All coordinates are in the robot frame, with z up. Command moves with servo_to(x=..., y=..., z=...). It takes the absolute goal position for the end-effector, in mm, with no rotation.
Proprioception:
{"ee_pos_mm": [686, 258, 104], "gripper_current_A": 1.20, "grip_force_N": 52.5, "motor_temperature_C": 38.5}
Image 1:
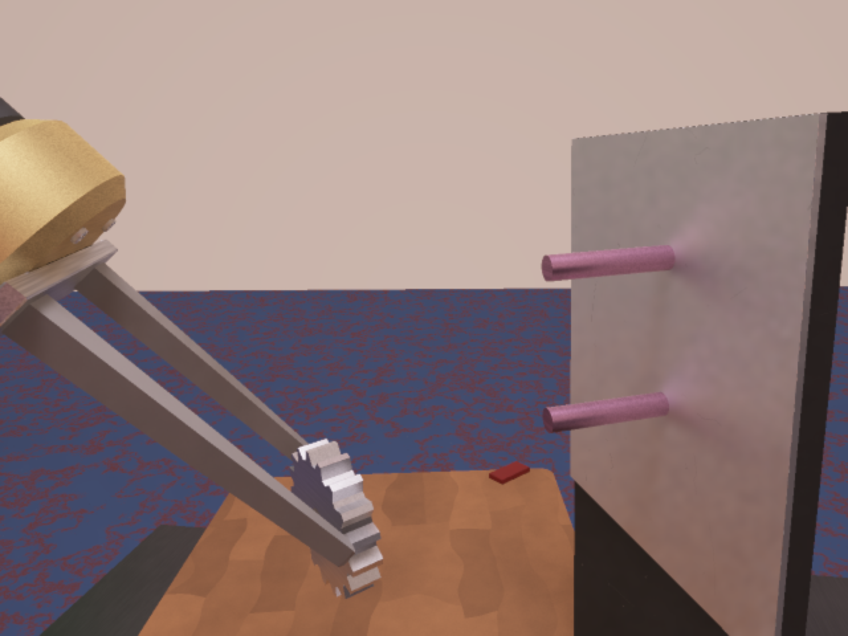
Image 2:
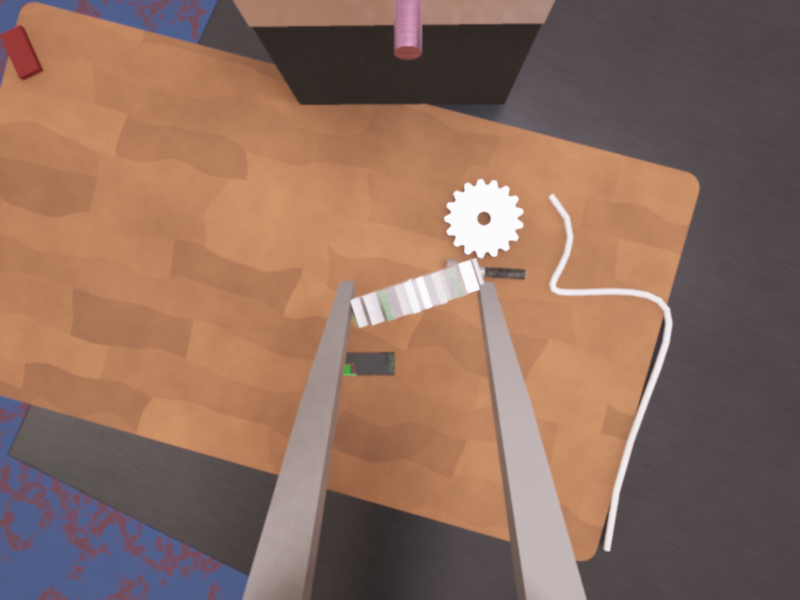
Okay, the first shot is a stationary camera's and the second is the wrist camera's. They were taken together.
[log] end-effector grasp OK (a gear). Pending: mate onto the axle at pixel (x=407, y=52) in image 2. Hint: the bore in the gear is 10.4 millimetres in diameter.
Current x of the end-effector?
686 mm
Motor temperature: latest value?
38.5 C
